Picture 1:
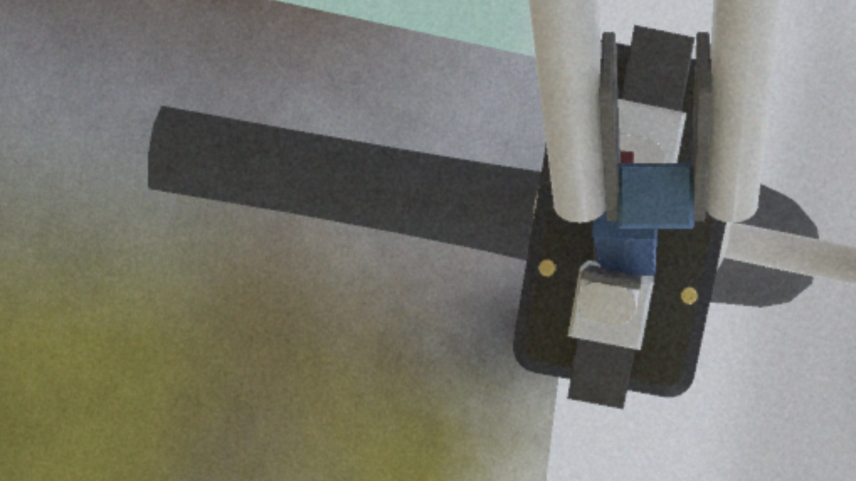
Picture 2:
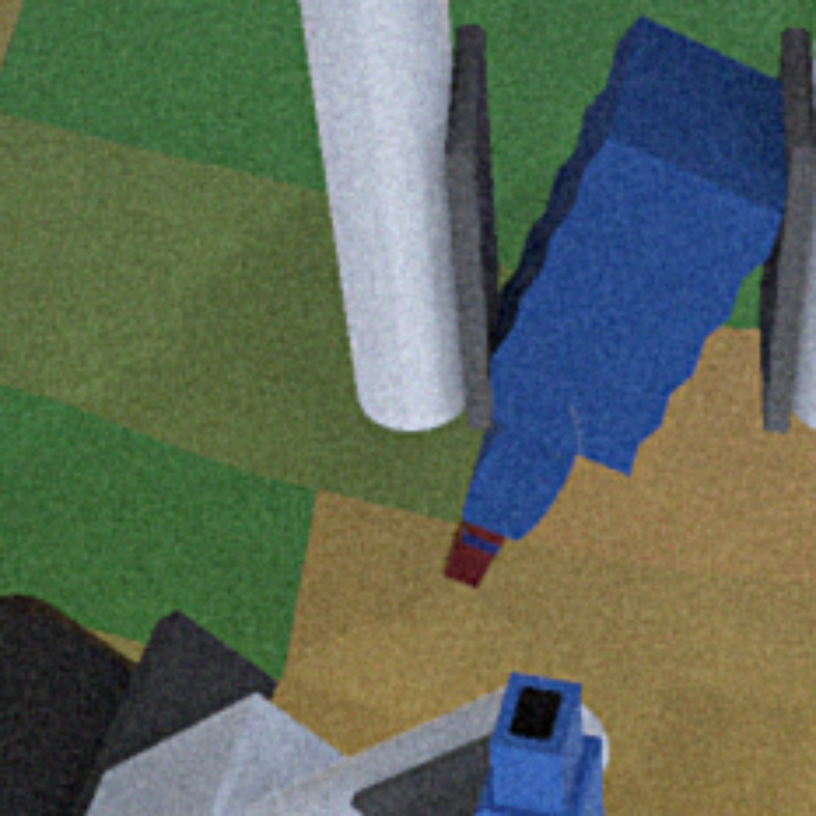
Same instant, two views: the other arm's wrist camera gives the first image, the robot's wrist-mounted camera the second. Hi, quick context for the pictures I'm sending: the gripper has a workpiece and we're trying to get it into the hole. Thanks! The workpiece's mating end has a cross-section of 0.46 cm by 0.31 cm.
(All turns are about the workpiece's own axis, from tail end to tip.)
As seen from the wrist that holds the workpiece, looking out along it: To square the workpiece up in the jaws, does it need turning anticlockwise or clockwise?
Anticlockwise
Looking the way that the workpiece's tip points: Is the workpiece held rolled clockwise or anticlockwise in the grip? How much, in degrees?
9.6° clockwise
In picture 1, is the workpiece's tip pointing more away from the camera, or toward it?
Toward
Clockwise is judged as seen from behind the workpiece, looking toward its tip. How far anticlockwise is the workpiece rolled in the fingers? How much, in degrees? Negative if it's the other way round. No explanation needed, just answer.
-9.6
